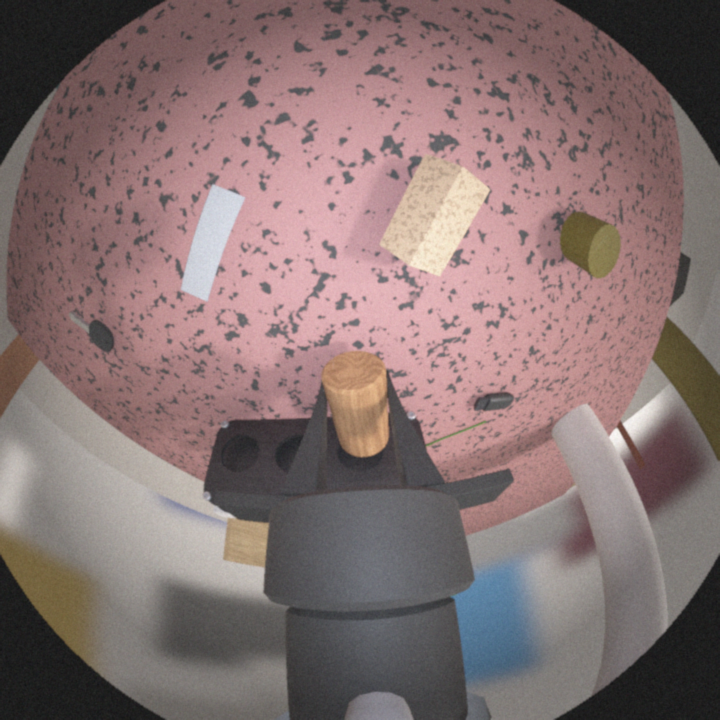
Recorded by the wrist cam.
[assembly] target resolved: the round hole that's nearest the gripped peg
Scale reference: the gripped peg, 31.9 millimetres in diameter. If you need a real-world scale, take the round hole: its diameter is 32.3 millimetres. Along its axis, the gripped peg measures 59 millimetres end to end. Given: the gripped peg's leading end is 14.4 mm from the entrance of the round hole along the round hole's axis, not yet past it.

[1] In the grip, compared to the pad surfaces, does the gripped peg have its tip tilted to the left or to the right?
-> right
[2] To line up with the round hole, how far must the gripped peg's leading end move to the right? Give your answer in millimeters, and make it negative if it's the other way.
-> -3.0
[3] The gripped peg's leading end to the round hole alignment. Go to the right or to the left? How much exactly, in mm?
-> left, 3.0 mm
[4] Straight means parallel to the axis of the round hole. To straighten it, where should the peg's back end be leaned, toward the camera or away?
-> It should be leaned toward the camera.
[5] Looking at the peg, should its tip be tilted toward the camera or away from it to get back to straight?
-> away
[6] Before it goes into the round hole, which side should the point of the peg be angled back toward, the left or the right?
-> It should be angled back toward the left.
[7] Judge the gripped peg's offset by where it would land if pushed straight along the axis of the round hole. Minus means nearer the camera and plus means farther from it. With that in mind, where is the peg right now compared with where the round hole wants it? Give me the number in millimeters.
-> +2.3 mm
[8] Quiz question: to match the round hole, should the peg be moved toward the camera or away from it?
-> Toward it
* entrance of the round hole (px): [360, 450]
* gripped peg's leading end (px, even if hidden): [364, 436]
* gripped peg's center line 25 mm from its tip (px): [360, 413]
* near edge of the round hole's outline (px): [361, 471]
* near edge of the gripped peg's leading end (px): [364, 455]
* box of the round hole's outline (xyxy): [337, 431, 383, 471]
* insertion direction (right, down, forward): [0.03, 0.75, 0.66]
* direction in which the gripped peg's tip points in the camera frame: [0.10, 0.77, 0.62]
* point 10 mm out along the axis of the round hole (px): [359, 443]
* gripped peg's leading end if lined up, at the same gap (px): [359, 440]
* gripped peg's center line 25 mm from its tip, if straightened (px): [363, 414]
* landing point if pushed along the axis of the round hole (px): [364, 447]
